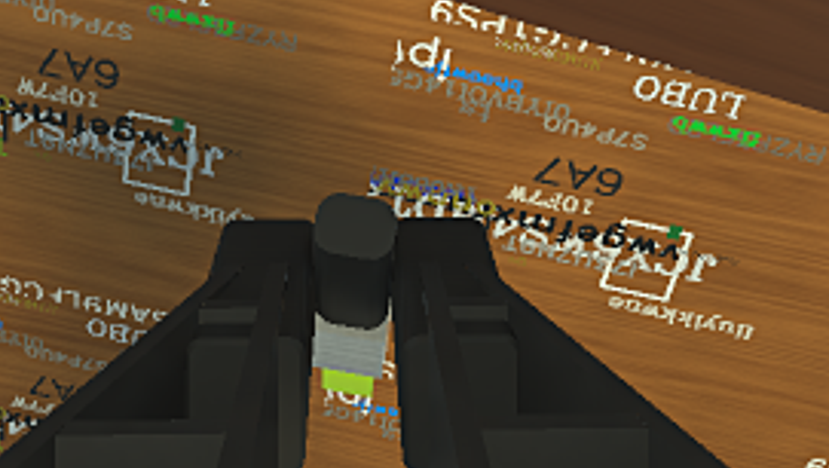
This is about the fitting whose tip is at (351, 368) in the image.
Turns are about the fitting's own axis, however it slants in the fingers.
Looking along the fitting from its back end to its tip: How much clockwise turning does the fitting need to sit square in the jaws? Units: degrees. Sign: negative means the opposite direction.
-10
